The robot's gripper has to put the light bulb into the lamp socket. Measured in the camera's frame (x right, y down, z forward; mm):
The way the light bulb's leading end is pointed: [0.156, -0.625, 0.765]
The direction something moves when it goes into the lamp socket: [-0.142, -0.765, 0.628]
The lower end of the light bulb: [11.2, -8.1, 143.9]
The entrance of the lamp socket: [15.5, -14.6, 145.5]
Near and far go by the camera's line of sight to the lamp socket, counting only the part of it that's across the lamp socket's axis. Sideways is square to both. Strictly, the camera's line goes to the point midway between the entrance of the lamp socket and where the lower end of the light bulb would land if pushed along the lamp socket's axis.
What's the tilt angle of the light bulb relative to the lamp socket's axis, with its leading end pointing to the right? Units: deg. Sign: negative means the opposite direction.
13

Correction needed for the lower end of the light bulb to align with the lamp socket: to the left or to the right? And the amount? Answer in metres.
right, 0.0056 m

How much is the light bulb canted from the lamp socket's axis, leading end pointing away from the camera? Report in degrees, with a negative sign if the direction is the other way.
16

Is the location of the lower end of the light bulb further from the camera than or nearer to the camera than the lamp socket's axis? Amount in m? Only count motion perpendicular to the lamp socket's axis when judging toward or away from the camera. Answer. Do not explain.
further, 0.0015 m
